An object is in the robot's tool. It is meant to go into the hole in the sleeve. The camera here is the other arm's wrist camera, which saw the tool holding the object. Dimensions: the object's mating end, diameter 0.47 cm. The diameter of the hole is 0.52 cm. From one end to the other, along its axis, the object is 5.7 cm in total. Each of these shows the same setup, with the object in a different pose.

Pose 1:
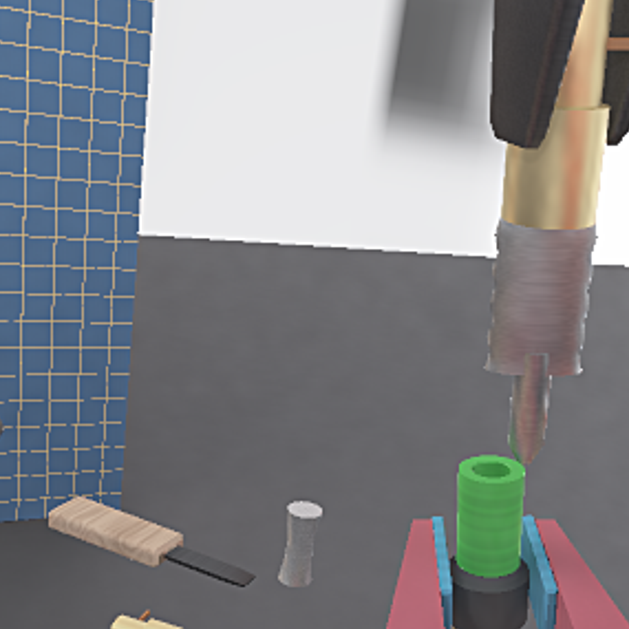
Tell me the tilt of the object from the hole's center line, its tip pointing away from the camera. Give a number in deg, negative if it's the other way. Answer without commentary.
4.3
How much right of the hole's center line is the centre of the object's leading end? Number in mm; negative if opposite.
4.2
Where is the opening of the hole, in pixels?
(491, 469)
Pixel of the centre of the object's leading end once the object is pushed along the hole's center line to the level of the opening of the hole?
(523, 476)

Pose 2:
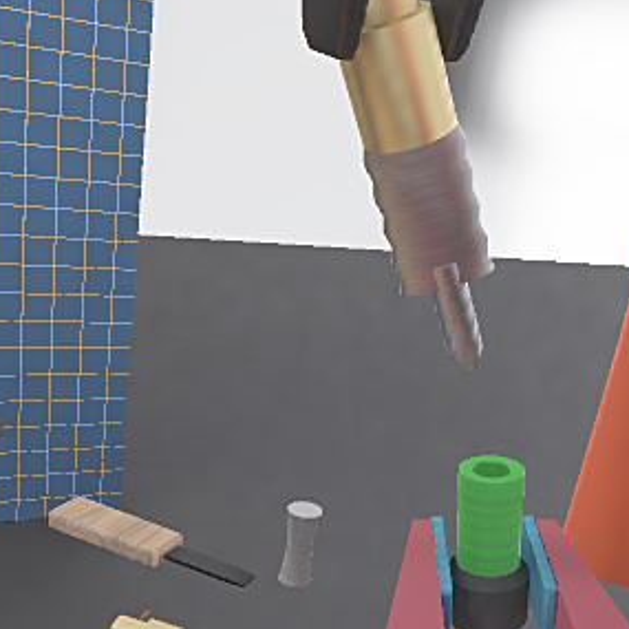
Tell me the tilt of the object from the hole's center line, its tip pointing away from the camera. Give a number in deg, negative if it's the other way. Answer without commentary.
15.2
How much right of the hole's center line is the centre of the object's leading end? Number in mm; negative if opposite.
-3.4
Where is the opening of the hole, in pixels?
(491, 469)
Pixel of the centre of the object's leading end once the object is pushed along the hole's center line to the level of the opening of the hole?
(466, 458)

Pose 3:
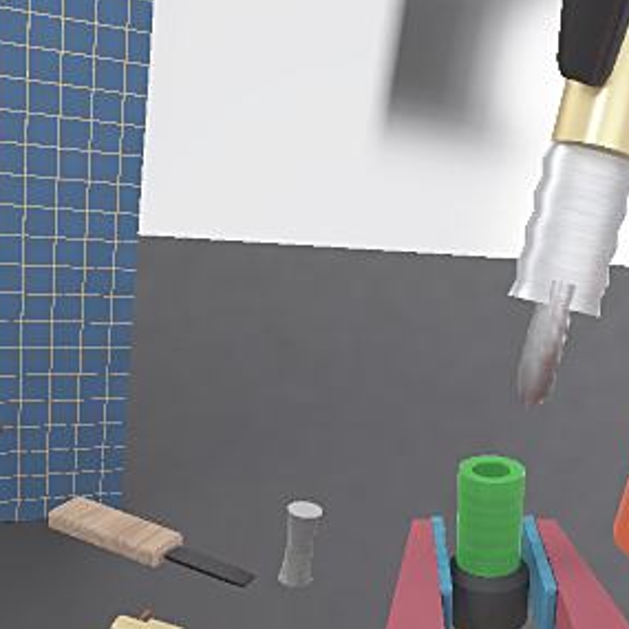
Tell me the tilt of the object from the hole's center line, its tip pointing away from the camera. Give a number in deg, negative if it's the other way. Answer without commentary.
-15.1
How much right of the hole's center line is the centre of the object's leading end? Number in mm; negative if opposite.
4.4
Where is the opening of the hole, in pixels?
(491, 469)
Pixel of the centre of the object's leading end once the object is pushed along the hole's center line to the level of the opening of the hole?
(524, 481)

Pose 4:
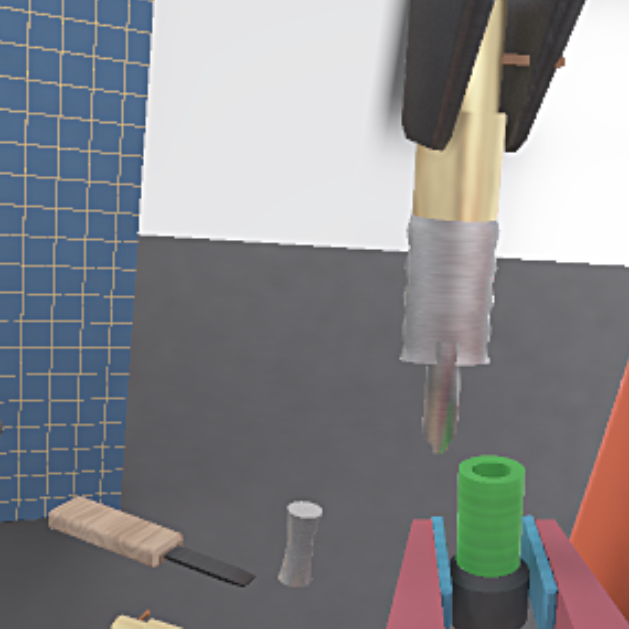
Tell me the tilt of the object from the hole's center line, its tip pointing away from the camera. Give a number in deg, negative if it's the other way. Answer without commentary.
-2.9
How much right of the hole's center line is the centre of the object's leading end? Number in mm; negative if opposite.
-7.4
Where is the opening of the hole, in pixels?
(491, 469)
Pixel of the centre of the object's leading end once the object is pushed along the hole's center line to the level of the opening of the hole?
(437, 456)

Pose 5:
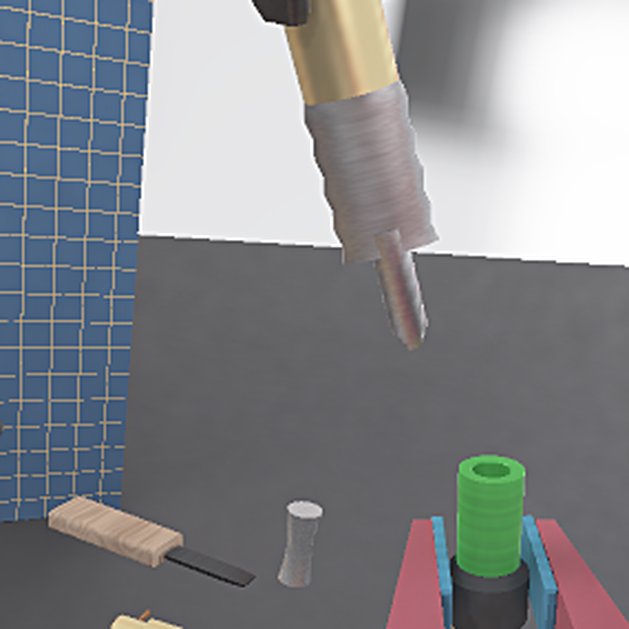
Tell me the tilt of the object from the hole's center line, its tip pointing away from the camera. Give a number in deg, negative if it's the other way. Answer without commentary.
8.0
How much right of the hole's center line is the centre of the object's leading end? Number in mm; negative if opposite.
-10.5
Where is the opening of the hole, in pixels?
(491, 469)
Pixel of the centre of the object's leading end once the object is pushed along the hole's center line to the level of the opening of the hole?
(413, 468)

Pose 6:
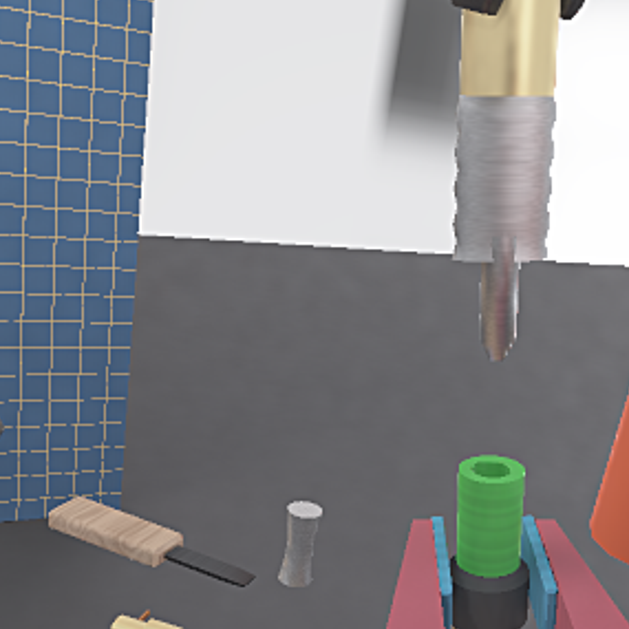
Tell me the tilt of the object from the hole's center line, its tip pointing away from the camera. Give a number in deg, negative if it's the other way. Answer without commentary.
0.0
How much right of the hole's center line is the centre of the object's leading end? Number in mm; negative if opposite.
0.0
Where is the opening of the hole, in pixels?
(491, 469)
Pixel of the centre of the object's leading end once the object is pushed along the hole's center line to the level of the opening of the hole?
(491, 469)

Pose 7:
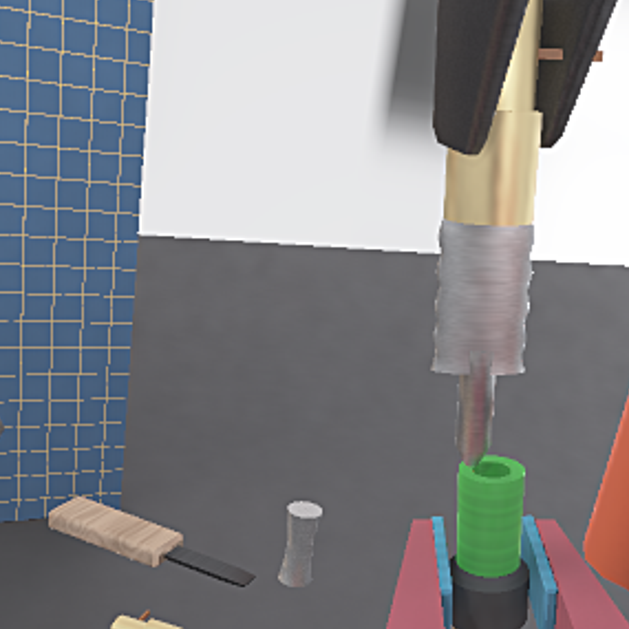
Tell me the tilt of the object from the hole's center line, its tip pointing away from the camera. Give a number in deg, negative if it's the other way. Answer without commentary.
-2.0
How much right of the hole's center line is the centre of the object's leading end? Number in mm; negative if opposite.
-2.7
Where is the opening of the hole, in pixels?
(491, 469)
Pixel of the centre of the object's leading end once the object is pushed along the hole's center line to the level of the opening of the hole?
(470, 471)

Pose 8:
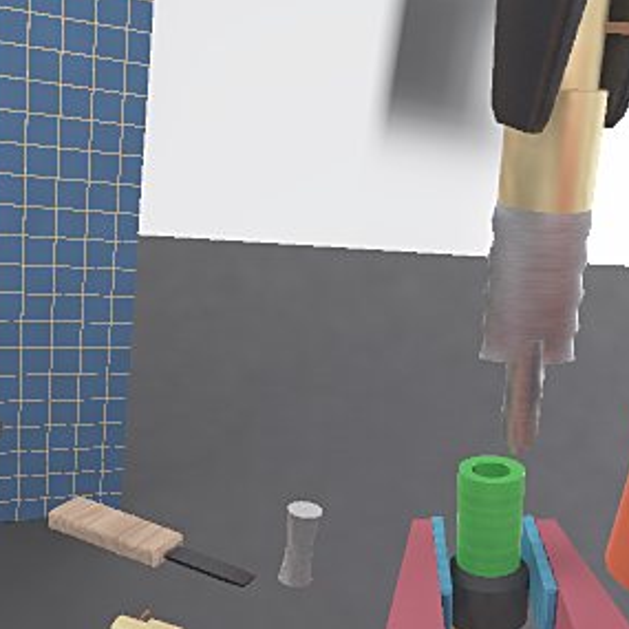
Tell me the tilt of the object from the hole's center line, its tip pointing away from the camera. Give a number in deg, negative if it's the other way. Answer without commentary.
2.7
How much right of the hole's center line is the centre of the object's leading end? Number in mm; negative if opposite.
3.1
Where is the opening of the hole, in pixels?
(491, 469)
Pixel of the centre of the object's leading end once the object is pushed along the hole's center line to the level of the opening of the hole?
(514, 478)
